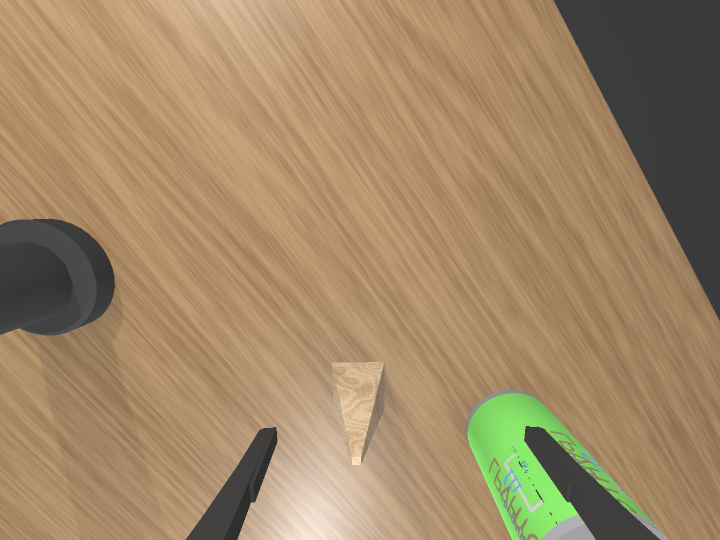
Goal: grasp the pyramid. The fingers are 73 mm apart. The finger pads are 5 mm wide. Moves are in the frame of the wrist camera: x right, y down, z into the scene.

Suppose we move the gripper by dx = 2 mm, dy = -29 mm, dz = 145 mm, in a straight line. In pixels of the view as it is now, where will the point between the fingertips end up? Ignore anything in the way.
[377, 294]

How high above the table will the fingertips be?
9 mm

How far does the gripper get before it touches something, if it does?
All the way

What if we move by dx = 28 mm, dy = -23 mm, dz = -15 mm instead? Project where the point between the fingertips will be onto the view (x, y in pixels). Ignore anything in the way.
[521, 373]
